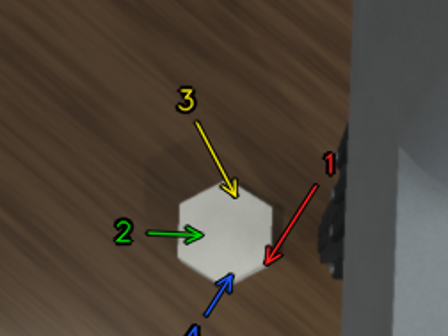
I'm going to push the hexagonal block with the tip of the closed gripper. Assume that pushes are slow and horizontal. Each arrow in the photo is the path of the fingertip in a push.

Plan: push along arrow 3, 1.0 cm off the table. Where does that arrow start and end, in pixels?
From (196, 122) to (235, 195)

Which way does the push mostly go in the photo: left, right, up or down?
down

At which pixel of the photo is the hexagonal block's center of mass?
(225, 235)

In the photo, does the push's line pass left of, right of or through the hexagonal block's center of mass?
Right of it

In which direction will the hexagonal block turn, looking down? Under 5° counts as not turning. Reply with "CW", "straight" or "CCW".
CW
